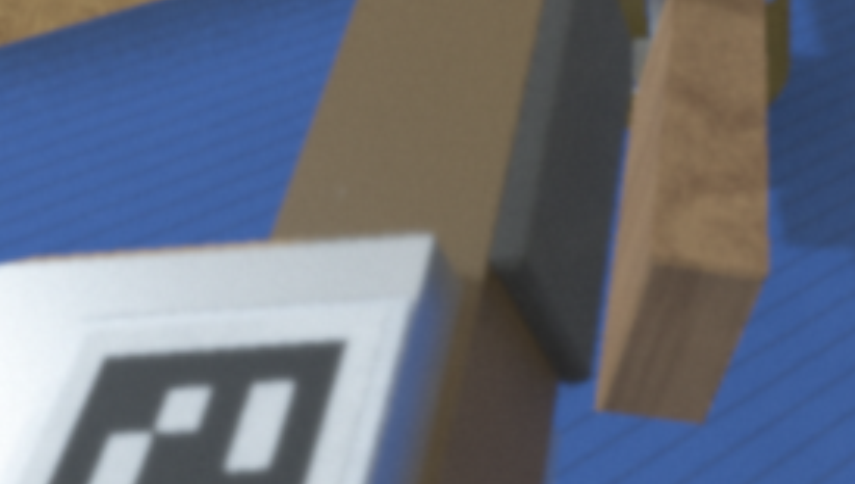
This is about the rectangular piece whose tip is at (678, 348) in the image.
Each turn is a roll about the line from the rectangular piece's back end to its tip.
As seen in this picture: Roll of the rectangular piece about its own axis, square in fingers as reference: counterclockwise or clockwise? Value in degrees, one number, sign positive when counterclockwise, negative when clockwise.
-17
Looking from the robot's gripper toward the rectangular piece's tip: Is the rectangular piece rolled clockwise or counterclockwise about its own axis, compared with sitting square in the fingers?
counterclockwise
